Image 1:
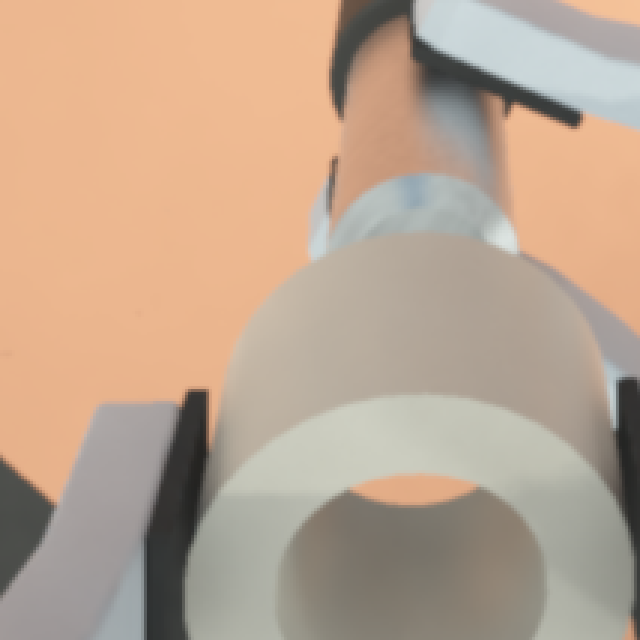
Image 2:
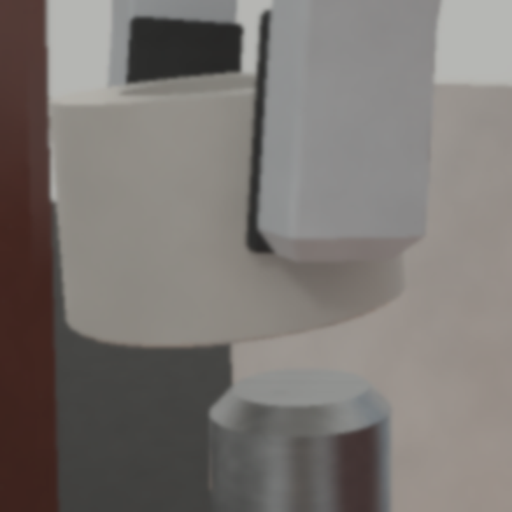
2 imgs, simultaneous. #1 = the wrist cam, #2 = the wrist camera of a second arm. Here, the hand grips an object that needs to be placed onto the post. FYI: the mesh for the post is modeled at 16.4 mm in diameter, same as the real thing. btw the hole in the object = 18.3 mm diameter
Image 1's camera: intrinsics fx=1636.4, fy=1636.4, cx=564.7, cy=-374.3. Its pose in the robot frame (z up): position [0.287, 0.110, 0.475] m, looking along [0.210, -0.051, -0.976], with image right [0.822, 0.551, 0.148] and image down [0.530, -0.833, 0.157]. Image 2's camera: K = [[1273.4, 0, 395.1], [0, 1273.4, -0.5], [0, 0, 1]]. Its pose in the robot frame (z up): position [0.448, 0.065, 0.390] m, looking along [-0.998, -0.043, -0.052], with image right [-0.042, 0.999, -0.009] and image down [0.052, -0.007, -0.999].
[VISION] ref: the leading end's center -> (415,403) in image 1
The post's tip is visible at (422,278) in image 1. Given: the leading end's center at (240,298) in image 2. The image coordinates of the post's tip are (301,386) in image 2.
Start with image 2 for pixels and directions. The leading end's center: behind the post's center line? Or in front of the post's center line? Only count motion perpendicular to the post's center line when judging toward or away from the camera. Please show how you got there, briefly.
Image 2: leading end at (240,298), post at (301,386)
Image 1: leading end at (415,403), post at (422,278)
Let g be the gap along the axis, d the offset away from image 2's camera, and s the offset to the right in image 2
s ≈ -5.4 mm
In image 2 it looks 7.6 mm out along the axis: 0.97 g + 0.26 d + 0.01 s = 7.6
In image 1 it looks -0.4 mm across the axis (right is positive): -0.91 d + 0.41 s = -0.4
Solving: g = 8.4 mm, d = -2.0 mm
Answer: in front
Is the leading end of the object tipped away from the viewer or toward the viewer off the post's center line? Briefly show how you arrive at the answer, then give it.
Leading end at (240,298)
10 mm back along its center line: (231,186)
If it were straight, that would be at (240,185)
The difference has a component of 0.4 px toward the viewer
At about 1.34 px/mm, that's 0.4 / 1.34 = 0.3 mm
Its rear end leans asin(0.3 / 10) = 2° that way, so its leading end points away from the viewer
Answer: away
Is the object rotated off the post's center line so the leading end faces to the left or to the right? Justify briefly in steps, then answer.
Leading end at (240,298)
10 mm back along its center line: (231,186)
If it were straight, that would be at (240,185)
The difference has a component of 8.7 px to the left
At about 11.33 px/mm, that's 8.7 / 11.33 = 0.8 mm
Its rear end leans asin(0.8 / 10) = 5° that way, so its leading end points to the right
Answer: right
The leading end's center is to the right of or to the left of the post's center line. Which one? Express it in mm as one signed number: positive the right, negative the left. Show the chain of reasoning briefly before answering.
Leading end at (240,298), post at (301,386)
Gap along the axis ≈ 8.5 mm
Pushed straight on, it lands at (241,394)
Its miss has a component of 60.3 px to the left
Scale that way ≈ 11.21 px/mm
Offset = 60.3 / 11.21 = 5.4 mm
Answer: -5.4
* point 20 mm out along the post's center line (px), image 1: (420,422)
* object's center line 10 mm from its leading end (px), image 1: (414,495)
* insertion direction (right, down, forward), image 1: [-0.08, -0.12, 0.99]
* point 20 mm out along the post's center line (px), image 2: (300,164)
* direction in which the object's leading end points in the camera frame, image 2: [0.08, 1.00, 0.01]
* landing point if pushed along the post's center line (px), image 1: (416,344)
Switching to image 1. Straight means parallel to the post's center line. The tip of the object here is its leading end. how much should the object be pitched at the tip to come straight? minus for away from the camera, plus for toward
-5°
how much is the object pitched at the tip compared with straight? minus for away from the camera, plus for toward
+5°
